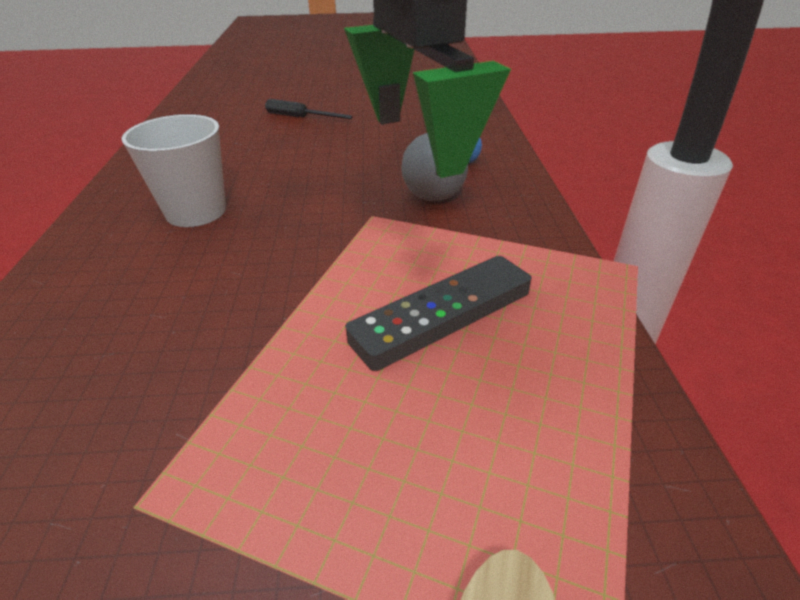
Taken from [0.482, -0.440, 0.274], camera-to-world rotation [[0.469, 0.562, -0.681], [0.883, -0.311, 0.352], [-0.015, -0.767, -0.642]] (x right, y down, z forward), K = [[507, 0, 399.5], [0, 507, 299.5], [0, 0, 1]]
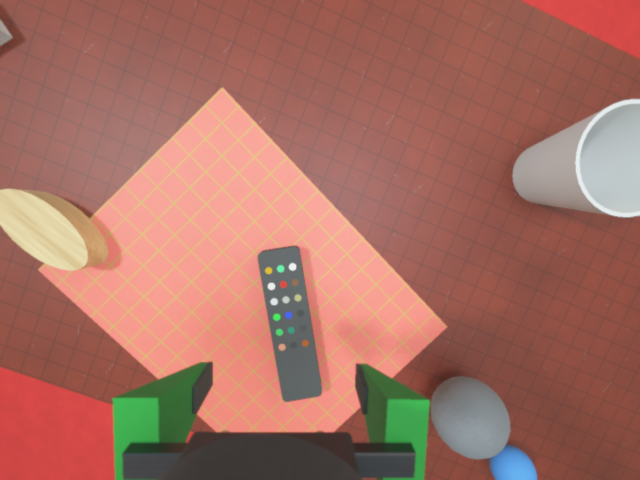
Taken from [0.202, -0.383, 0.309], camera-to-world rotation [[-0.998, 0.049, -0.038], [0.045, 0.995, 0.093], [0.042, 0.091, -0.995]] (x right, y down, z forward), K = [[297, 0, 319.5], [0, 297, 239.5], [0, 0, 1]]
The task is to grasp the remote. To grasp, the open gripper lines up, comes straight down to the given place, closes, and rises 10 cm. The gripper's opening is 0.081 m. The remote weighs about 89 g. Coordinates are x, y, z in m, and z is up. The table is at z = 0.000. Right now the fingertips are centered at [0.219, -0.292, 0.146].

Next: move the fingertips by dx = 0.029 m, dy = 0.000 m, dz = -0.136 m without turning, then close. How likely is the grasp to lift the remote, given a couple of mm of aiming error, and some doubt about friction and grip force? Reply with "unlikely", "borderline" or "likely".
unlikely
